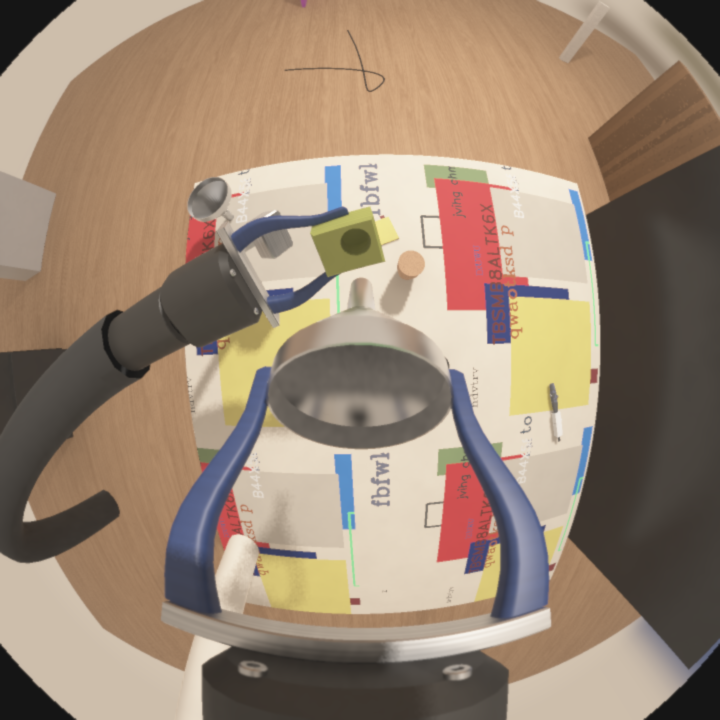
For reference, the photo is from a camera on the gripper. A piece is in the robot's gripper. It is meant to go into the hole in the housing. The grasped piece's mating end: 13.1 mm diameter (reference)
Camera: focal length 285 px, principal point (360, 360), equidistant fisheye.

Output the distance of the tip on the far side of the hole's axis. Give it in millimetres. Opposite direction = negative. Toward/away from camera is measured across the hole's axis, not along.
-1.0
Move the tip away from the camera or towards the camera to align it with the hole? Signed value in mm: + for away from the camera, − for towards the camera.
1.0
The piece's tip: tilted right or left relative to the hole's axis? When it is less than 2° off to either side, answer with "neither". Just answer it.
Right
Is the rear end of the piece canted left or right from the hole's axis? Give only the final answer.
Left
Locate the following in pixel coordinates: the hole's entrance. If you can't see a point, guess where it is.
(355, 242)
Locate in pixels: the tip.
(361, 286)
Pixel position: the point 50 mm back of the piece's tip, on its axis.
(360, 363)
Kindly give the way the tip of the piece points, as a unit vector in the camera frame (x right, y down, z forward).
[0.01, -0.74, 0.68]
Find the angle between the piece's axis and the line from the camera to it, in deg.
33°
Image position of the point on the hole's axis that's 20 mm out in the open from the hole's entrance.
(357, 255)
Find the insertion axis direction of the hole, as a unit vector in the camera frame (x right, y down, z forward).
[-0.06, -0.73, 0.68]
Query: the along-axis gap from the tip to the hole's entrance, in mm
56.2 mm
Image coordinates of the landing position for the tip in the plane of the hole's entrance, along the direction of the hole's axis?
(355, 240)
